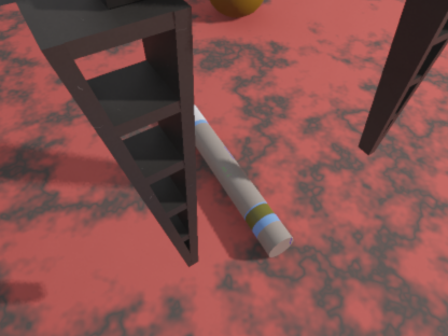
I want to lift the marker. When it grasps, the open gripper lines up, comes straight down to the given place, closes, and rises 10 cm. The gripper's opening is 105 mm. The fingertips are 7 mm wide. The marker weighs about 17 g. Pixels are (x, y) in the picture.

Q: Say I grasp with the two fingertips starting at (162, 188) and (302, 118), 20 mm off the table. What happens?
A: The fingers miss it, and close on air.
